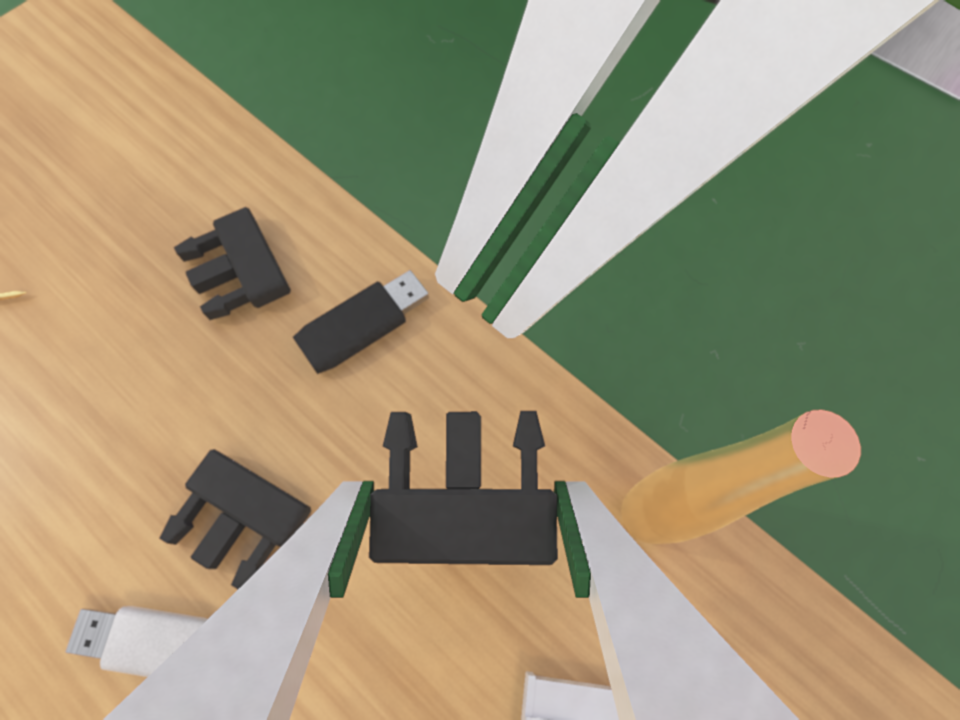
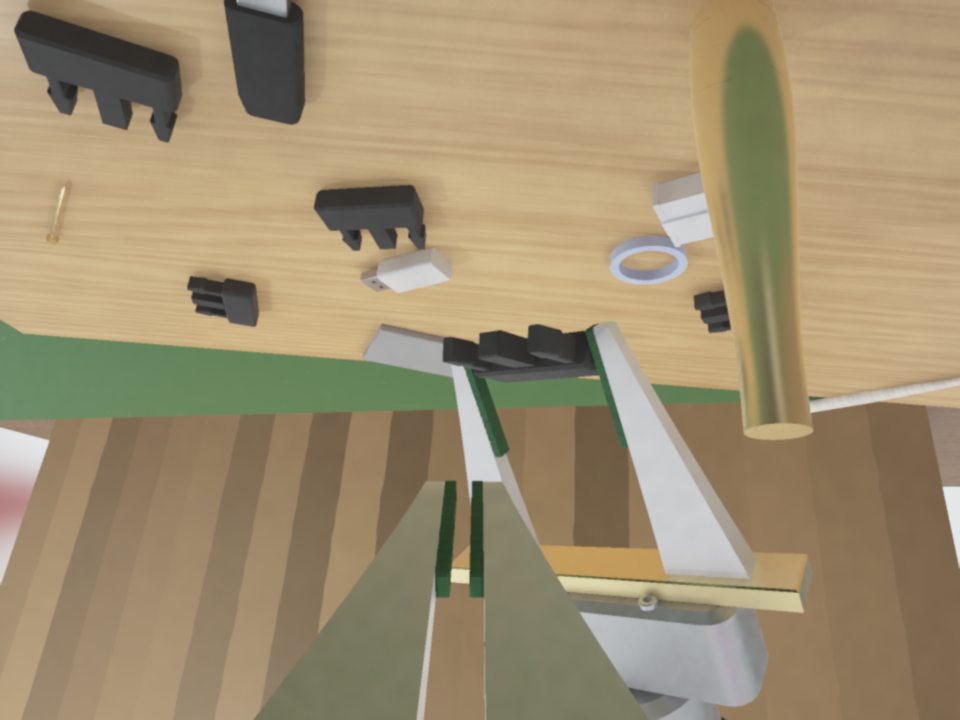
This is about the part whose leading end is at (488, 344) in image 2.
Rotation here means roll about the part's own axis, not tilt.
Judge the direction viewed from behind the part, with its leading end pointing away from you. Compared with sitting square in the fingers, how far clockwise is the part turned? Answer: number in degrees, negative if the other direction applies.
-5

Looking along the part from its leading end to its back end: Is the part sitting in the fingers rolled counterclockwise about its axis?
No

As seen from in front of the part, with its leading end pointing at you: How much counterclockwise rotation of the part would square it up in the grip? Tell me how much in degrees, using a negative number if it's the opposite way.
5

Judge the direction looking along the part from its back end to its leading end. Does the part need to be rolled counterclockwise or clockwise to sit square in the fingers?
Clockwise
